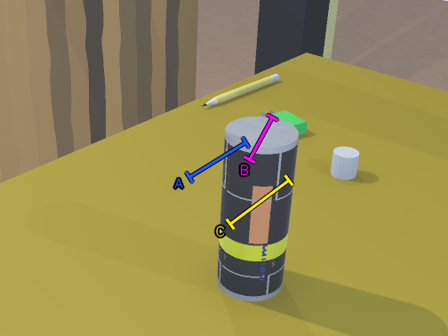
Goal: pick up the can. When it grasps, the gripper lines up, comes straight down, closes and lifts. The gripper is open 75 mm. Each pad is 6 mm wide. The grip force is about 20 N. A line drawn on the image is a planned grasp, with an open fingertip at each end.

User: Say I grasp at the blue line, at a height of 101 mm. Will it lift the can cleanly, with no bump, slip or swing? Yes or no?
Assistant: No
